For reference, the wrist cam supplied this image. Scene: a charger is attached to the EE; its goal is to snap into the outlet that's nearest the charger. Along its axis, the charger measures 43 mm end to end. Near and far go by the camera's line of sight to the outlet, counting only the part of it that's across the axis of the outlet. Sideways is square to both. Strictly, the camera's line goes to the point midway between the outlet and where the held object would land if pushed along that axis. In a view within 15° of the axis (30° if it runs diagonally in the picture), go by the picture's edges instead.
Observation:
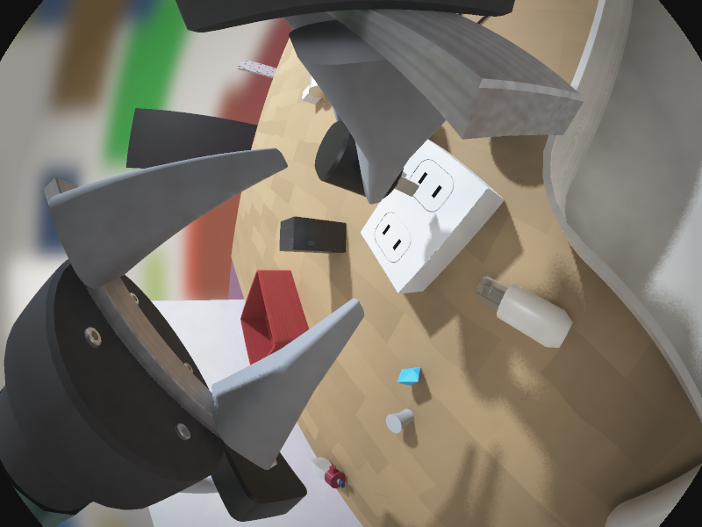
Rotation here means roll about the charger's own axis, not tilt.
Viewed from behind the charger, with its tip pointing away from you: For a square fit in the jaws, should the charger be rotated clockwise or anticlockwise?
Clockwise
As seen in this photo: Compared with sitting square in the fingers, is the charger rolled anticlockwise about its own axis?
Yes
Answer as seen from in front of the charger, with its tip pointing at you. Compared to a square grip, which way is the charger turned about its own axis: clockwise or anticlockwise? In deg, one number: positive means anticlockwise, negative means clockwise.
-18.8
